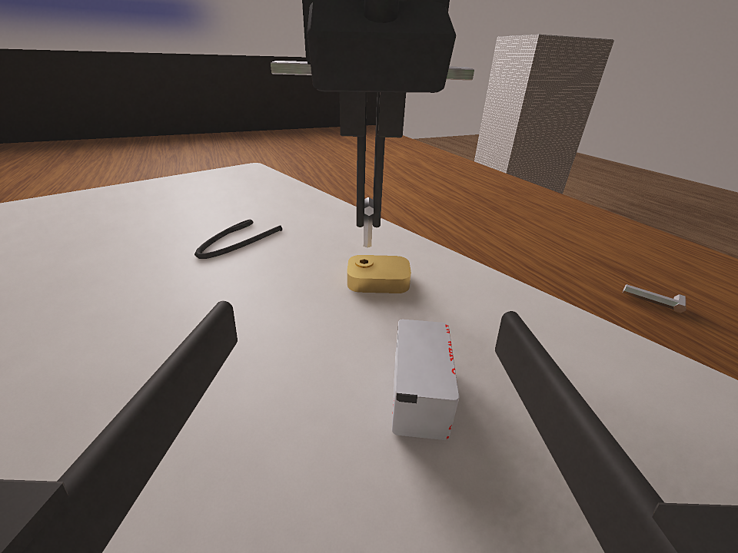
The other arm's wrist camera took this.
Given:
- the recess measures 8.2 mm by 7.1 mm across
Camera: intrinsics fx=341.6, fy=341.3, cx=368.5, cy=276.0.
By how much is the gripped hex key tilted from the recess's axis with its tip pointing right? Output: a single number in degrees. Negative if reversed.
0

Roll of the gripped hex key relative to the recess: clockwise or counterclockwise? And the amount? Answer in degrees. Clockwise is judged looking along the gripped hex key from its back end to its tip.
Can't tell exactly from this view: probably between 29 degrees clockwise and 20 degrees counterclockwise. A closer look or another angle would help.

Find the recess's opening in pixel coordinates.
(364, 261)

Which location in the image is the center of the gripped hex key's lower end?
(367, 245)

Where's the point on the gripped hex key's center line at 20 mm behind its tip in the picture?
(368, 223)

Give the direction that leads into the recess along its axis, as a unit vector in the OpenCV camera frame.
[-0.02, 0.84, 0.54]

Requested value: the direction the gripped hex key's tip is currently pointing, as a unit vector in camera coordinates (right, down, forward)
[-0.03, 0.81, 0.58]

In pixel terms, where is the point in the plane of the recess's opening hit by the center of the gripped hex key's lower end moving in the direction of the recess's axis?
(367, 260)
